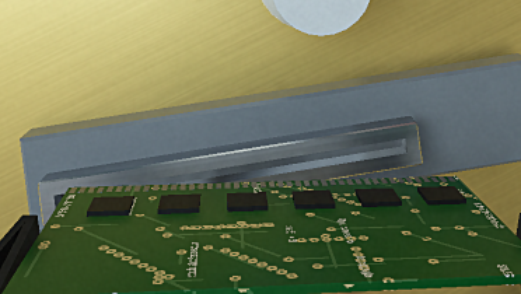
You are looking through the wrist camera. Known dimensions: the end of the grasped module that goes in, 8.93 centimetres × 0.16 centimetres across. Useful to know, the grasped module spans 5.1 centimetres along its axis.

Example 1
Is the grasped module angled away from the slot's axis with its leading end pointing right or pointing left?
Left

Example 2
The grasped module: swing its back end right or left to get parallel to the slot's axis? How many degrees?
Left, 3°

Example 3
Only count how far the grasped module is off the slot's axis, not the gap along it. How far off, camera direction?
4 mm too close to the camera.

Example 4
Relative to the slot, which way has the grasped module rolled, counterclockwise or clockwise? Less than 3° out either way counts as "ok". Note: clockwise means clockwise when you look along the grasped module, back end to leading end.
Clockwise

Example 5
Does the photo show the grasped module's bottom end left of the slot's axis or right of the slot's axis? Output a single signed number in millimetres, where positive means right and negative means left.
9

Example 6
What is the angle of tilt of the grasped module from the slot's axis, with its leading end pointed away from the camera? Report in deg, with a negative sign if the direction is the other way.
0

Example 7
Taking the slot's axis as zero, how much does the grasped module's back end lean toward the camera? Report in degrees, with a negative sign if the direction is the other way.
0
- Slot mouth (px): [233, 173]
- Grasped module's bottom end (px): [268, 184]
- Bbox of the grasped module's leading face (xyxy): [78, 175, 447, 194]
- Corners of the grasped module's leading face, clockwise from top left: [79, 186], [447, 175], [447, 182], [78, 194]
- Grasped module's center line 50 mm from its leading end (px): [287, 288]
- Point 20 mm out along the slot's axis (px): [230, 202]
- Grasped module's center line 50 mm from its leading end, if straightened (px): [273, 291]
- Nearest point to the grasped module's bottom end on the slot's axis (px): [230, 204]
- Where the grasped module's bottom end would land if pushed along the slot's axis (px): [266, 156]
